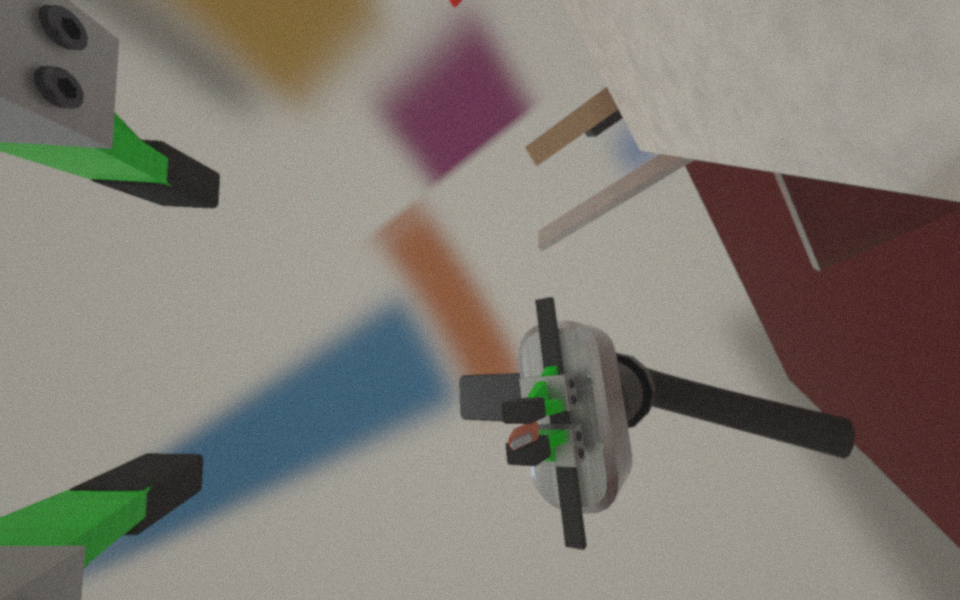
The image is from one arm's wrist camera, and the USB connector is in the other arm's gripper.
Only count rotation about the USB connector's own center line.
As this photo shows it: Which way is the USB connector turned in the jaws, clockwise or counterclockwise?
counterclockwise
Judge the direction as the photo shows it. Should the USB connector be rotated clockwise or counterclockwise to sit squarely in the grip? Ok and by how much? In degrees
clockwise, 20°
